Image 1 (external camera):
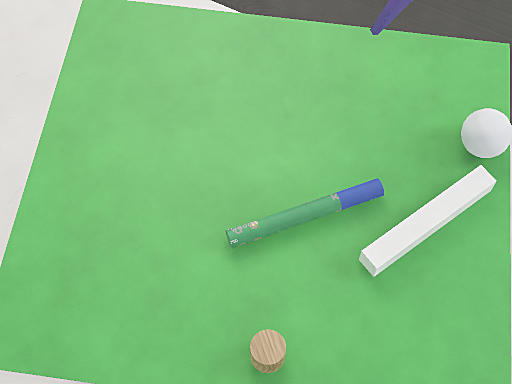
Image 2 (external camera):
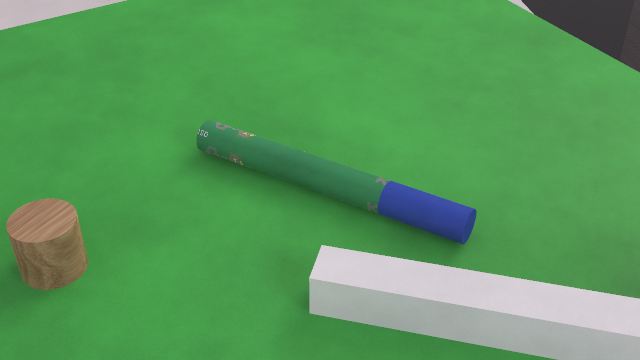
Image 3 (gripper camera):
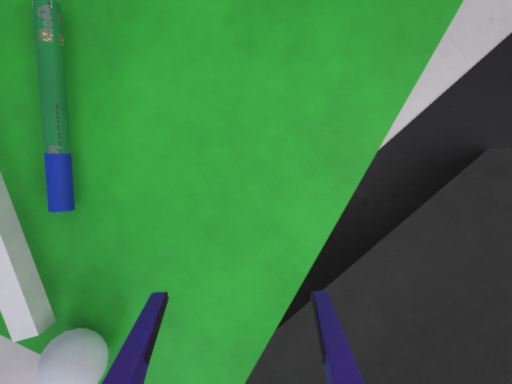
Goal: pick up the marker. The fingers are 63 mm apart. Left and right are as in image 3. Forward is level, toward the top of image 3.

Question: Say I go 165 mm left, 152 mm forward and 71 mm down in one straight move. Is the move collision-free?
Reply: Yes.
